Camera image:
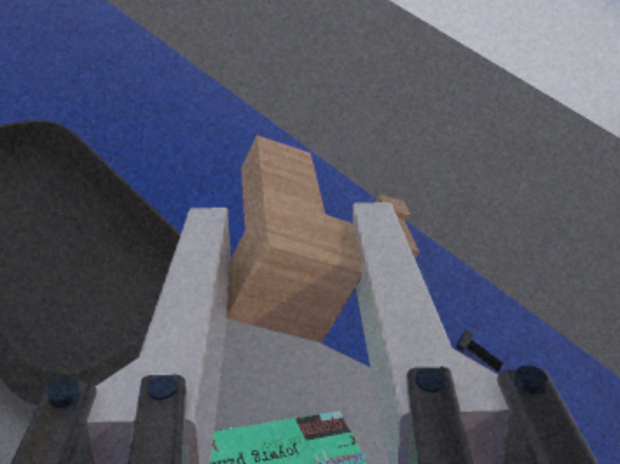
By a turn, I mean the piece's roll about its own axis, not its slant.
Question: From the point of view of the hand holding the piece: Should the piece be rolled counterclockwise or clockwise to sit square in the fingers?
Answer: Counterclockwise
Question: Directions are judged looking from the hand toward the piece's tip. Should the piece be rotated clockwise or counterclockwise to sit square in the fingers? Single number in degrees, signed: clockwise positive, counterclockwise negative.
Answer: -26
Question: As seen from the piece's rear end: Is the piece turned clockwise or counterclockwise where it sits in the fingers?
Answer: Clockwise
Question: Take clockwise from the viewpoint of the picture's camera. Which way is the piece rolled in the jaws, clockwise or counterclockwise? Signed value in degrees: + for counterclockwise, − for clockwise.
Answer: -26
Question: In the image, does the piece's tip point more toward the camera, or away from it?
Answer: Away
